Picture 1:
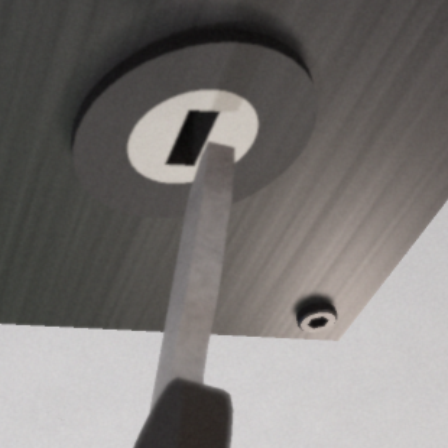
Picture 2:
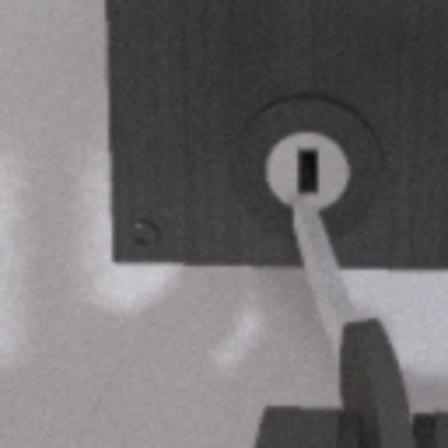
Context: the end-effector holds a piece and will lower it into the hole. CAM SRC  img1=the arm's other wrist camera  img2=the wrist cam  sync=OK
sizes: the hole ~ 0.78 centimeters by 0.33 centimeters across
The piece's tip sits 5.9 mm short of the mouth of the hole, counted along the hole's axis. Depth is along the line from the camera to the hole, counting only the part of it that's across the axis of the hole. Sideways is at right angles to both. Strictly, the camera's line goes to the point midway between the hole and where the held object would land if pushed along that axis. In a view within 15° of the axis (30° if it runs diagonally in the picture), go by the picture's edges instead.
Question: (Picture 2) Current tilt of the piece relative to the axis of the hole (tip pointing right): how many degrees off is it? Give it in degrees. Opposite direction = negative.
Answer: -16
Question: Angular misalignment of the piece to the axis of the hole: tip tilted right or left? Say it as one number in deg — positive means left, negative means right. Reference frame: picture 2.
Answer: 16
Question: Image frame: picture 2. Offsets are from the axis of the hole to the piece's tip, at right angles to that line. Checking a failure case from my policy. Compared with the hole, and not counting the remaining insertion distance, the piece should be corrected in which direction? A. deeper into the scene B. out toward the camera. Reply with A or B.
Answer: B
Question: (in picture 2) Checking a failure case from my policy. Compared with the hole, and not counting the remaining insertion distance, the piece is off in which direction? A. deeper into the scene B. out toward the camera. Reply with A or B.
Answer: A
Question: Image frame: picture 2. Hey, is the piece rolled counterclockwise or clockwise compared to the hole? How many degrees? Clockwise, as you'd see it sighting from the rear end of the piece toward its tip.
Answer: 0°
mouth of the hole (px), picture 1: (191, 138)
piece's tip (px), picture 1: (217, 152)
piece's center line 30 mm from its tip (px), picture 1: (180, 379)
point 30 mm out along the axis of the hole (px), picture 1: (243, 367)
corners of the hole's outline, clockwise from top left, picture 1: (188, 109), (220, 110), (194, 165), (164, 164)
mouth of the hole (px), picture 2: (307, 171)
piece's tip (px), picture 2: (301, 213)
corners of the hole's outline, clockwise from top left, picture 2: (297, 148), (317, 149), (317, 194), (297, 194)
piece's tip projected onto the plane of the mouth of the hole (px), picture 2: (305, 193)
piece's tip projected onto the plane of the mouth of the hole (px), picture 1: (207, 111)
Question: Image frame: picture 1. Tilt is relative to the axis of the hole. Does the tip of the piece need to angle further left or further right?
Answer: Further left
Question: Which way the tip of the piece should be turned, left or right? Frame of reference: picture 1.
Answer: It should be turned to the left.
